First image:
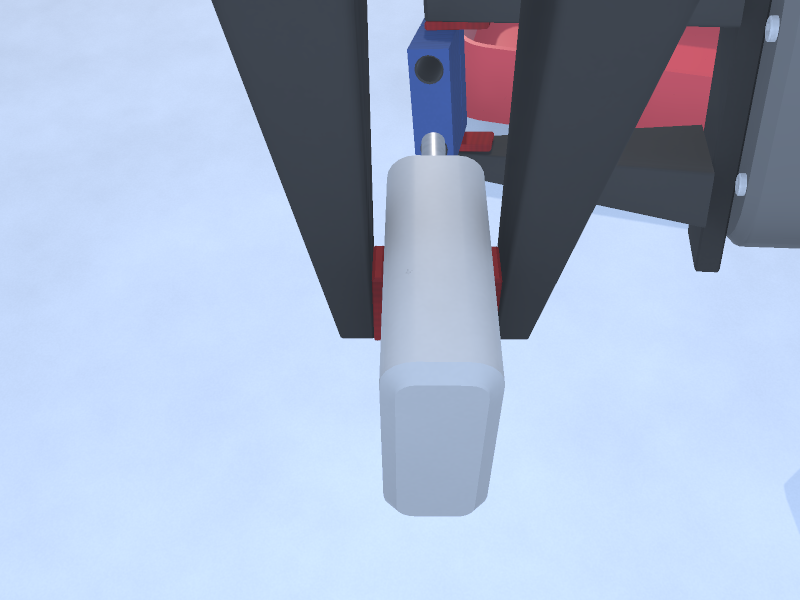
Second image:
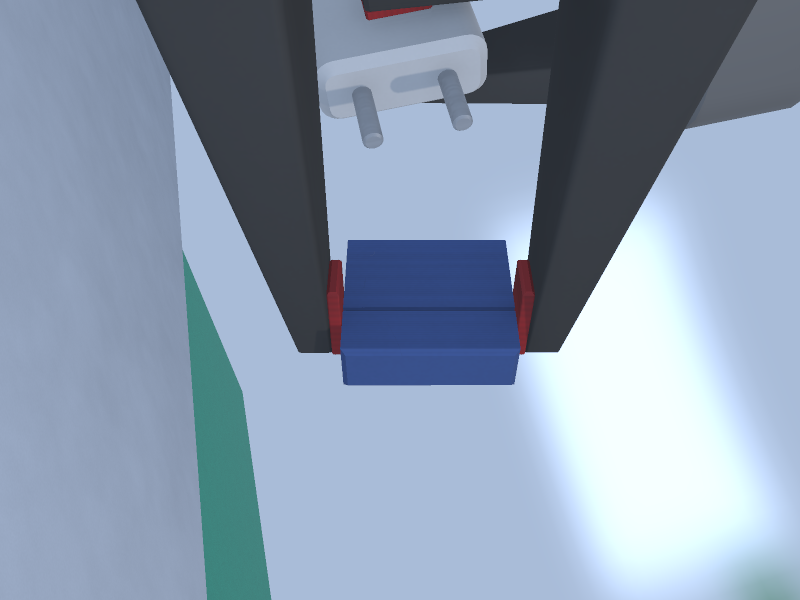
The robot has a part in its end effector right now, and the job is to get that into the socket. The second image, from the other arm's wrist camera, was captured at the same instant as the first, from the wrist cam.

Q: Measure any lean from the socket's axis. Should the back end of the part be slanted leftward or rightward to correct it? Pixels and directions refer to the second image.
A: It should be slanted rightward.
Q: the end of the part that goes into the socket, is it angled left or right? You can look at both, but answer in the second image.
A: right
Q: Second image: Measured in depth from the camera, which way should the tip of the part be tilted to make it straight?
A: Toward the camera
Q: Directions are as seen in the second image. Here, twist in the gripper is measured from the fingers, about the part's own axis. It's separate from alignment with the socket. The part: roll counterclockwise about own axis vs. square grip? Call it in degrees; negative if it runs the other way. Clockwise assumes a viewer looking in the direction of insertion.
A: 0
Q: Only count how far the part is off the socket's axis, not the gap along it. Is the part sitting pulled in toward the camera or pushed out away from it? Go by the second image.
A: Pulled in toward the camera, 5.1 mm.
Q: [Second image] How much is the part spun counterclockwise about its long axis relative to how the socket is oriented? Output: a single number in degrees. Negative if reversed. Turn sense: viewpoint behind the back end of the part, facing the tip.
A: -6
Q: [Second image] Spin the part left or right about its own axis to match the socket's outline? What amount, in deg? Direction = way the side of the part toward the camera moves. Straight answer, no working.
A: right, 6 degrees
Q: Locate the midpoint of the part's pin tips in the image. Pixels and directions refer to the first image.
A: (431, 181)
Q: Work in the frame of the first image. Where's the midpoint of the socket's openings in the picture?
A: (431, 110)
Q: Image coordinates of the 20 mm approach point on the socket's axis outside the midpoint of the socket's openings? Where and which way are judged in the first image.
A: (416, 149)
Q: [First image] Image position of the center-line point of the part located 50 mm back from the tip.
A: (436, 390)
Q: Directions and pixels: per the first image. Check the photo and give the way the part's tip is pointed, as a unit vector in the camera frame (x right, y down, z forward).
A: [0.01, -0.73, 0.68]
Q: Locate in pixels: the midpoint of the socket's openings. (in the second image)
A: (426, 258)
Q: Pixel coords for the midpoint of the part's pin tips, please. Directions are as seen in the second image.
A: (418, 133)
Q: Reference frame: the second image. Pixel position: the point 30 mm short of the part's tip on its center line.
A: (392, 42)
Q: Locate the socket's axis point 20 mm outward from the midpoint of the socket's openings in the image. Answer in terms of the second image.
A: (424, 190)
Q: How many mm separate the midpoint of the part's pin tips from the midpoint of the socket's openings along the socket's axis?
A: 32.2 mm
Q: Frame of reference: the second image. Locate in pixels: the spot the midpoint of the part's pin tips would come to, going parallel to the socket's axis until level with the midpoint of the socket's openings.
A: (421, 237)
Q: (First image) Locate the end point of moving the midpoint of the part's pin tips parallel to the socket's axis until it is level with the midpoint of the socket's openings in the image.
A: (454, 115)
